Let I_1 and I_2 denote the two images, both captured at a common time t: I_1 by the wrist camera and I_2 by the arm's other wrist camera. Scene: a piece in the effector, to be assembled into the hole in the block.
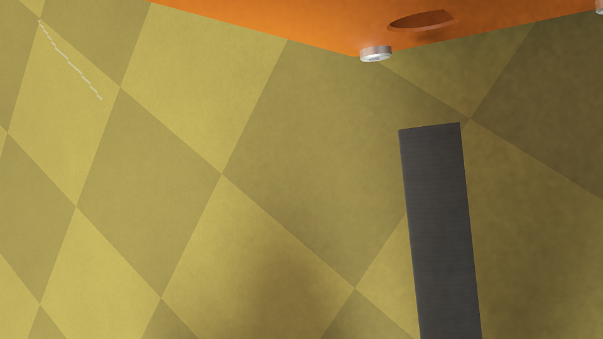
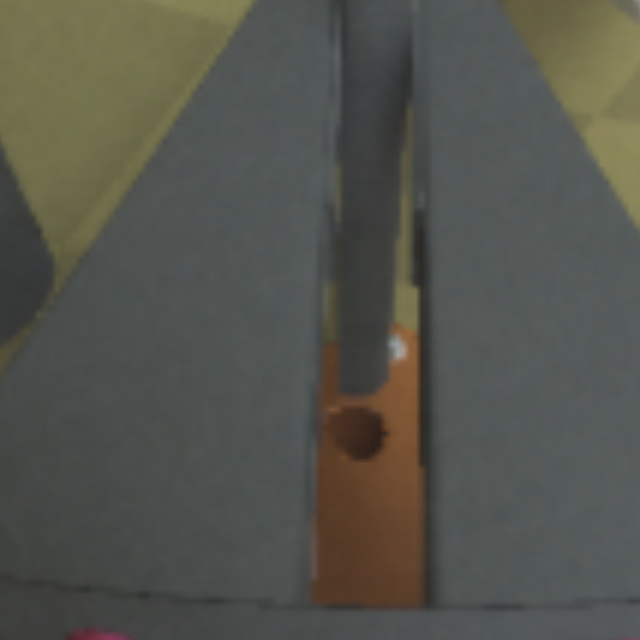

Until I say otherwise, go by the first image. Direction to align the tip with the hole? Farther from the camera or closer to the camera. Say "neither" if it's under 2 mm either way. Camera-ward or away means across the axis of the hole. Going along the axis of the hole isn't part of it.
closer
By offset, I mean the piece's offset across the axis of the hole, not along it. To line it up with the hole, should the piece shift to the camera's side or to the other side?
the camera's side
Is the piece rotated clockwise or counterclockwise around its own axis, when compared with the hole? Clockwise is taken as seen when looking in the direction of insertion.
clockwise
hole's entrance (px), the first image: [427, 21]
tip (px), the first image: [431, 126]
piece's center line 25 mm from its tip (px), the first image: [451, 311]
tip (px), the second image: [356, 370]
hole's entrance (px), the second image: [354, 431]
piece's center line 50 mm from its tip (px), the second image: [364, 143]
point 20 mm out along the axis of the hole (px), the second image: [357, 362]
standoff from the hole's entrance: 13.0 mm
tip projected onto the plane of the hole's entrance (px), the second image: [354, 415]
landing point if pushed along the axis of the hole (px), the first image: [421, 27]
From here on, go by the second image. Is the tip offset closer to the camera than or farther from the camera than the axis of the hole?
farther
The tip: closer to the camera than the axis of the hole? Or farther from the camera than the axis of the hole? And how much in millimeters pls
farther, 2.8 mm
